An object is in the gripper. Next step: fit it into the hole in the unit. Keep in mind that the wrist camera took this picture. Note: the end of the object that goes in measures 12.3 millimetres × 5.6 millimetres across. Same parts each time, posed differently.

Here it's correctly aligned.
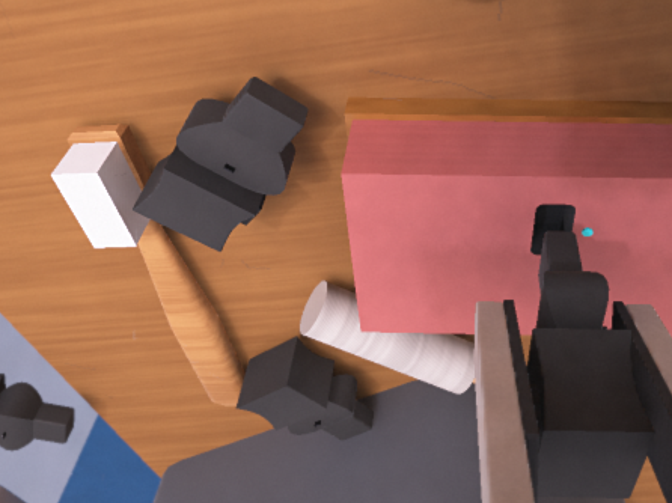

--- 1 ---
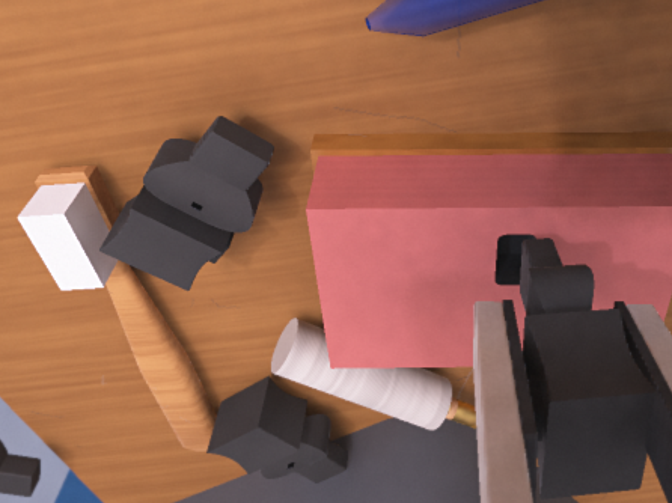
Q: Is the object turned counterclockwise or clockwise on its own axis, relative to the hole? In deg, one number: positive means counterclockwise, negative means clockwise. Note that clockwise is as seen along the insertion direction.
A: 0
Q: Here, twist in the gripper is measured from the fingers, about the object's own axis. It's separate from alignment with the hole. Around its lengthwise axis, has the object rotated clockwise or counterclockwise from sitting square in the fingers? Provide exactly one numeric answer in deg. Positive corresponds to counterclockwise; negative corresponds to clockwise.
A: 1

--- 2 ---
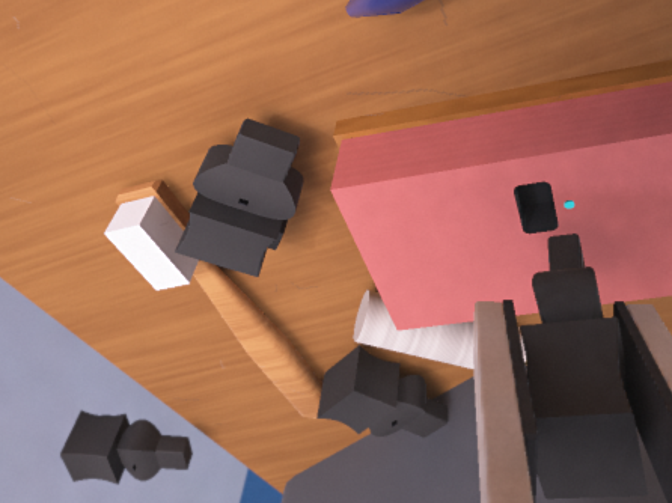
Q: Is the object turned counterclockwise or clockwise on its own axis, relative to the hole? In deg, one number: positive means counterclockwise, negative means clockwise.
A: 1
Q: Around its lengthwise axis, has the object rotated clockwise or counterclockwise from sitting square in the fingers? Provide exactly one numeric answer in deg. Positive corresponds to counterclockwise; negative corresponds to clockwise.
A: 15

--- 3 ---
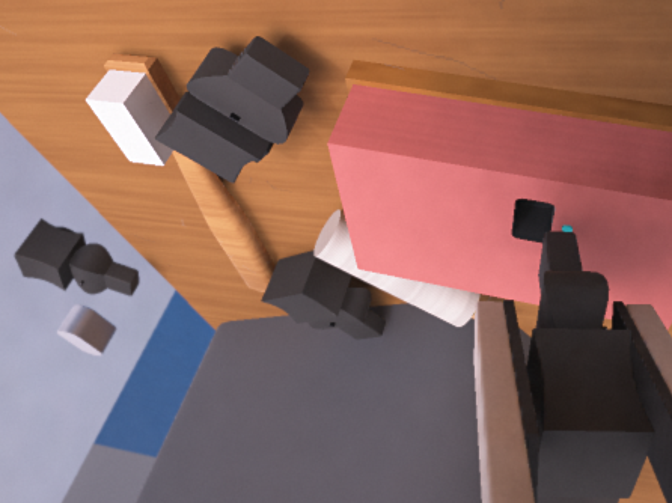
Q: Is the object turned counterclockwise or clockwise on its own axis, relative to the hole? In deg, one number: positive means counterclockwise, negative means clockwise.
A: 0
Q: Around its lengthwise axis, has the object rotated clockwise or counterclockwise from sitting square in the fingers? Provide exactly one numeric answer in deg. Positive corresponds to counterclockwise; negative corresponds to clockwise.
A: 0

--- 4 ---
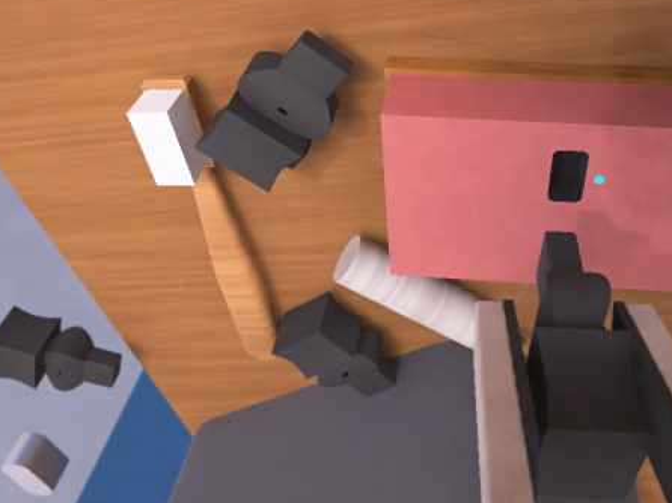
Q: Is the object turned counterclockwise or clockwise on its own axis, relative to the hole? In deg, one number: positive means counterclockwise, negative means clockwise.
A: -3
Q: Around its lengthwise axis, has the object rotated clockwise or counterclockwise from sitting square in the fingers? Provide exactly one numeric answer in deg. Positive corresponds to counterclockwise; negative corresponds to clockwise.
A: -3

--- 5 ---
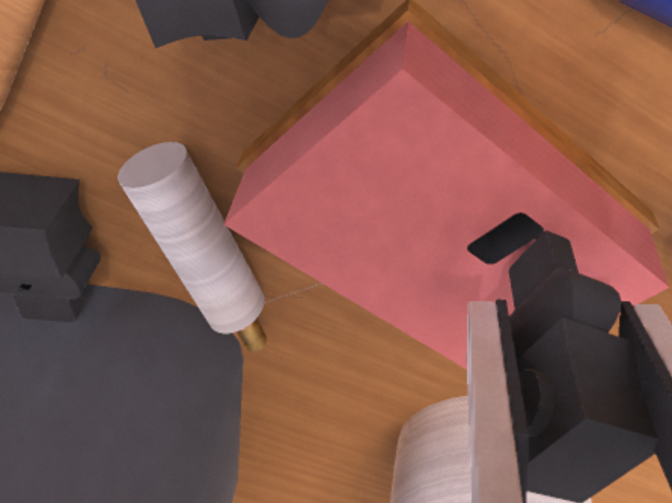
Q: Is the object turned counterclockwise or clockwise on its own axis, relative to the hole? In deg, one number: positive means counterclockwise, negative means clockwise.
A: 14
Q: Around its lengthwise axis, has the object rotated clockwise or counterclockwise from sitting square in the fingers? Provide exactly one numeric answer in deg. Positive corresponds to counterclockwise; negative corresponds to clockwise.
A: -30

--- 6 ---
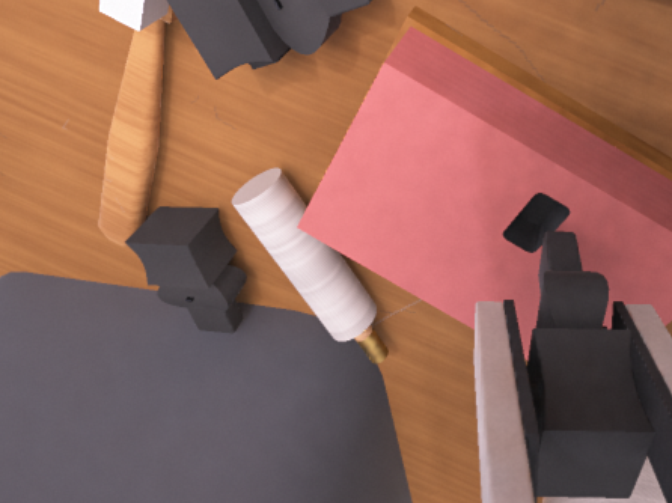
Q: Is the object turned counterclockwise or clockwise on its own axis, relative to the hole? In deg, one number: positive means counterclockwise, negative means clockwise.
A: 26
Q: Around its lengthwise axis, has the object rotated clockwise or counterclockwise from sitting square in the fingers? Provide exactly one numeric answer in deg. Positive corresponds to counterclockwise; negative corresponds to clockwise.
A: 0

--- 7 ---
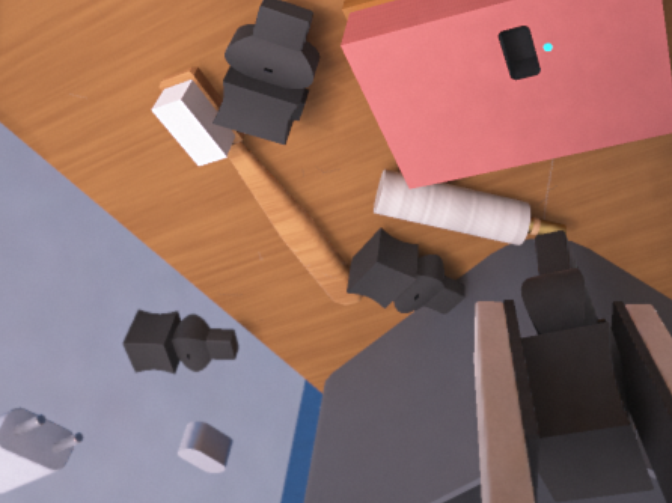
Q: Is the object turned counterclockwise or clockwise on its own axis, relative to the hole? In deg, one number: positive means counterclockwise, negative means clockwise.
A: 2
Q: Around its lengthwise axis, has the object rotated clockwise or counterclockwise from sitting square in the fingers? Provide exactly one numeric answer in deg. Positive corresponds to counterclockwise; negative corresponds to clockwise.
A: 20
